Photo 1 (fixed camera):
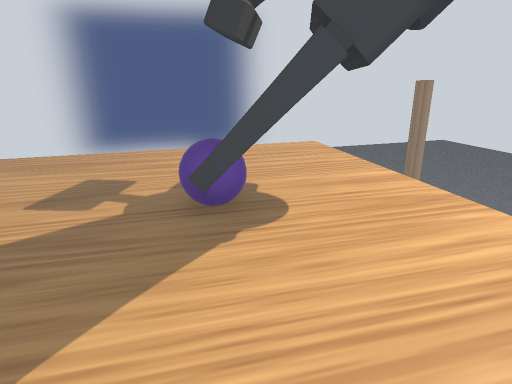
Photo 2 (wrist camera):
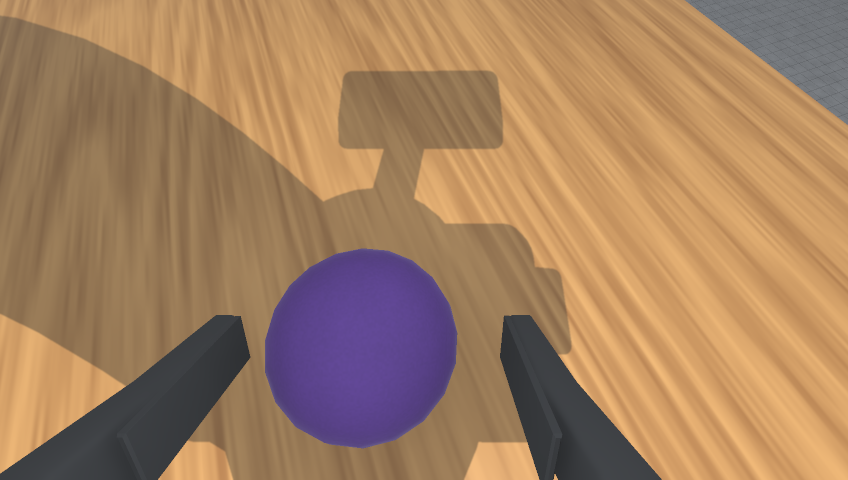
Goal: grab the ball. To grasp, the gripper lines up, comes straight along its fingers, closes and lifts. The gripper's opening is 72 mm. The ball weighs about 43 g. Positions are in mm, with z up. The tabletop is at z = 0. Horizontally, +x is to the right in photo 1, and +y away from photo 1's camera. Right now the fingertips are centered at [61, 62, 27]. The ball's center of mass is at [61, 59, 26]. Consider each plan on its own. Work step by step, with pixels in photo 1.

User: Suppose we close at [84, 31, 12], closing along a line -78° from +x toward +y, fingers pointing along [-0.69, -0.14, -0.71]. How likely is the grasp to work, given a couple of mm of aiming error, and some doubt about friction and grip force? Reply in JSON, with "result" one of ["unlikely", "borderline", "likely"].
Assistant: Open fingertips: [234, 185] and [251, 220]
Their height above the table: 12 mm
Way in: a finger hits the ball at [243, 164].
Answer: {"result": "unlikely"}

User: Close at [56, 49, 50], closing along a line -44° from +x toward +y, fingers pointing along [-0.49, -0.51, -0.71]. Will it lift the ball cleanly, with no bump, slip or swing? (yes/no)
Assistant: Open fingertips: [174, 138] and [236, 149]
Their height above the table: 50 mm
Way in: clear.
The fingers overlap it by 10 mm from their tips.
They meet a corner or a slope.
That's too steep for friction to hold.
Answer: no
